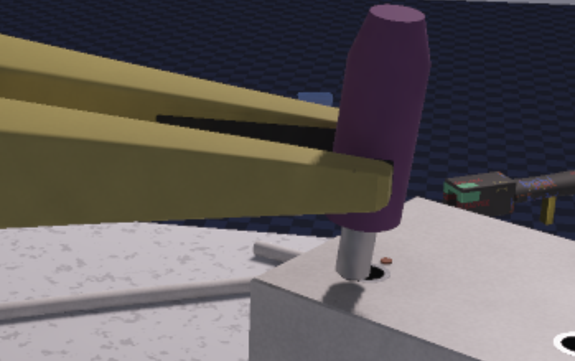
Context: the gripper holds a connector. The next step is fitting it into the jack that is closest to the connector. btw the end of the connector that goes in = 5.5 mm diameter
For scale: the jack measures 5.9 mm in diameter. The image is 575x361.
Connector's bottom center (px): (351, 275)
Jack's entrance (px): (366, 272)
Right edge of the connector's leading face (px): (363, 277)
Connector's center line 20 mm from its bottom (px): (371, 162)
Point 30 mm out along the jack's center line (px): (378, 95)
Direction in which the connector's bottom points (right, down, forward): [-0.06, 0.88, 0.48]
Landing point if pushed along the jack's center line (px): (351, 282)
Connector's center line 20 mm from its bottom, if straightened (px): (359, 157)
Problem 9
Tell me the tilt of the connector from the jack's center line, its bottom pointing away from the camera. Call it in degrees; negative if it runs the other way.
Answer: 4
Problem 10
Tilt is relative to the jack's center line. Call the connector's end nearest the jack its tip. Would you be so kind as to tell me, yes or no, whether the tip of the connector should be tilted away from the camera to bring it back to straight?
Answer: No
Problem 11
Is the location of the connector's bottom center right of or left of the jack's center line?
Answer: Left
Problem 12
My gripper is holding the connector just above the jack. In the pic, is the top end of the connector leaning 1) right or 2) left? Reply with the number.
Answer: 1
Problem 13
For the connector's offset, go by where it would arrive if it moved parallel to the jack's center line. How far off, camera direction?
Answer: 4 mm too close to the camera.
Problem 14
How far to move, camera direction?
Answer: 4 mm away from the camera.
